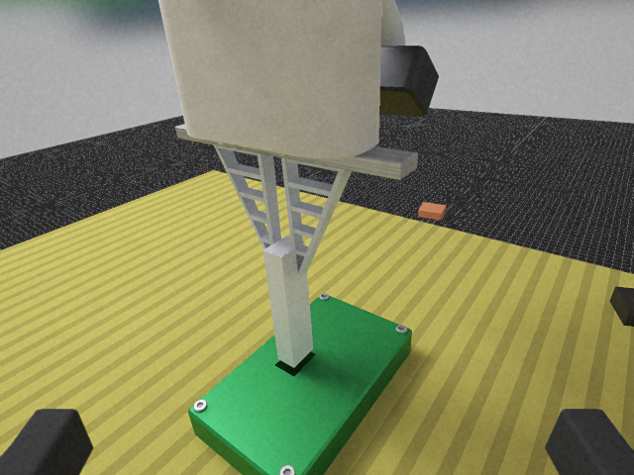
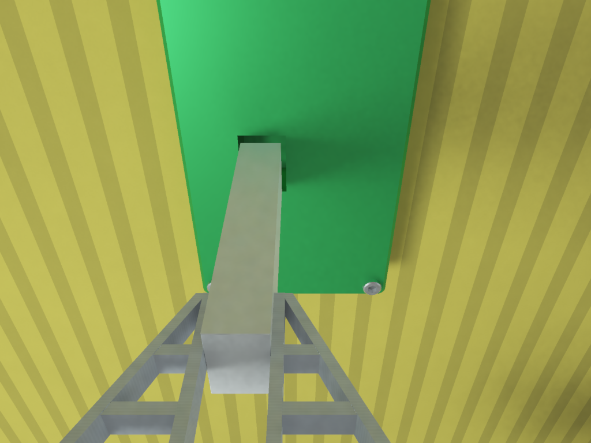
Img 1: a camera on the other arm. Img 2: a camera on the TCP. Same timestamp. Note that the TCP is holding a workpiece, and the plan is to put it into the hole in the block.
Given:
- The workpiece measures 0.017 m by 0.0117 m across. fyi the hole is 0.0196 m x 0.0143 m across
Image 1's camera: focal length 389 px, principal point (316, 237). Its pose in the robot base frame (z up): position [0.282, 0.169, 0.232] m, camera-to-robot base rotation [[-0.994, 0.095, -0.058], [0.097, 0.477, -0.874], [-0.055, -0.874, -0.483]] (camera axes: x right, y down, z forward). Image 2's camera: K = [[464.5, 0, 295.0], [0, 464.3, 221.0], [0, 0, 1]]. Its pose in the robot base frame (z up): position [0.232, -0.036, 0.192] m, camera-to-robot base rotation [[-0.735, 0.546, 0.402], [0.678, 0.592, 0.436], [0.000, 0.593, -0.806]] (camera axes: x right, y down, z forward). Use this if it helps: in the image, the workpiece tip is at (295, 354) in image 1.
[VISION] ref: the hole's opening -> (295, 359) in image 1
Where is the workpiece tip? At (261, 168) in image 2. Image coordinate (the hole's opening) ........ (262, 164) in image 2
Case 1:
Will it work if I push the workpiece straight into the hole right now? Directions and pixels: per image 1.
Yes. It's lined up and straight, so push it straight in.
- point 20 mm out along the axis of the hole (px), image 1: (292, 333)
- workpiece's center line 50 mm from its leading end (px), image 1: (288, 281)
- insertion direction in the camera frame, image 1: [0.06, 0.87, 0.48]
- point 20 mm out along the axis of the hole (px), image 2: (258, 200)
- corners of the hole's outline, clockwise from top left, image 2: (237, 135), (285, 135), (286, 191), (241, 191)
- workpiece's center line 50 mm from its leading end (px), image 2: (248, 285)
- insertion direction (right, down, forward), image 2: [0.00, -0.59, 0.81]
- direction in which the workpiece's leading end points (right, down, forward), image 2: [0.00, -0.59, 0.81]
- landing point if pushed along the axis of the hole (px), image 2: (262, 162)
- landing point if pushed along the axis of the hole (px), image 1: (296, 358)
